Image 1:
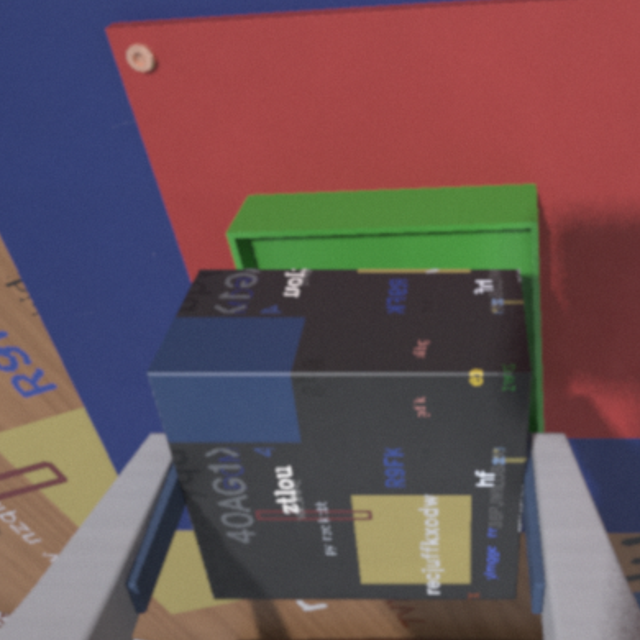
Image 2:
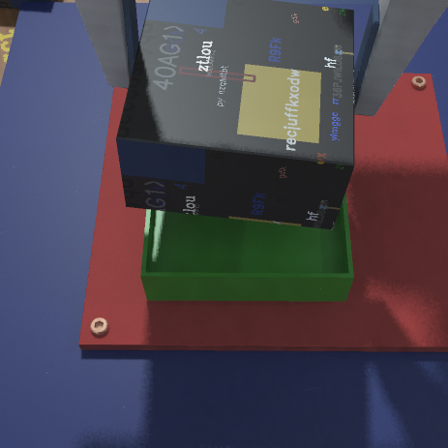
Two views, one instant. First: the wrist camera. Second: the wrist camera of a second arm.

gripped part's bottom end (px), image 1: [369, 386]
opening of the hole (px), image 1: [398, 347]
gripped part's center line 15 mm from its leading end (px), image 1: [360, 449]
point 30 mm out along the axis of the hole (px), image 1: [375, 464]
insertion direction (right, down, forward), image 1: [0.06, -0.54, 0.84]
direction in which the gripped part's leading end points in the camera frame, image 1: [0.00, -0.53, 0.85]
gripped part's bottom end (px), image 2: [238, 141]
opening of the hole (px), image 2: [247, 191]
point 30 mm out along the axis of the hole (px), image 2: [248, 117]
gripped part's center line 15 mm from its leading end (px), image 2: [242, 100]
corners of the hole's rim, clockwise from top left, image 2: [158, 119], [335, 120], [348, 273], [145, 272]
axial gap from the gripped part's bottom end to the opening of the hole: 1.60 cm
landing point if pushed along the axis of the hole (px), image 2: [238, 178]
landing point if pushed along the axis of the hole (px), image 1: [382, 329]
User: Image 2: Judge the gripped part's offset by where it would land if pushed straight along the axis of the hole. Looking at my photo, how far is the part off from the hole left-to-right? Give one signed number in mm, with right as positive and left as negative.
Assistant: -2.7 mm
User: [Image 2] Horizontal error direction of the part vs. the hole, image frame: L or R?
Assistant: L
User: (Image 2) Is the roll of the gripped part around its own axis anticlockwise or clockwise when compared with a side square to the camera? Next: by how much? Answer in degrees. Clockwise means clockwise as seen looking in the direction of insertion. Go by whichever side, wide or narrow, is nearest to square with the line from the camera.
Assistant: 0.8 degrees clockwise
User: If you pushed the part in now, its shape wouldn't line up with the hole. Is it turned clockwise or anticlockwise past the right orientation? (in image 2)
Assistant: It's turned clockwise past it.
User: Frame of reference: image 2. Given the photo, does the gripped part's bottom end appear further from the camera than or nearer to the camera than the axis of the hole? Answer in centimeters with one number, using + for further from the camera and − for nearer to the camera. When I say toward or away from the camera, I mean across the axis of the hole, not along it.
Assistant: 0.47
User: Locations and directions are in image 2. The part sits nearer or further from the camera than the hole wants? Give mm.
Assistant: Further, 4.7 mm.
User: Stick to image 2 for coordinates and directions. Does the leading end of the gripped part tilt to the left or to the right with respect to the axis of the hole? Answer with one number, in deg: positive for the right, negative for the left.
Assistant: -3.7
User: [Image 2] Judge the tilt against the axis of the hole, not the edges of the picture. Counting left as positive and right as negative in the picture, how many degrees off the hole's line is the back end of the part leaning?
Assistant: -3.7°
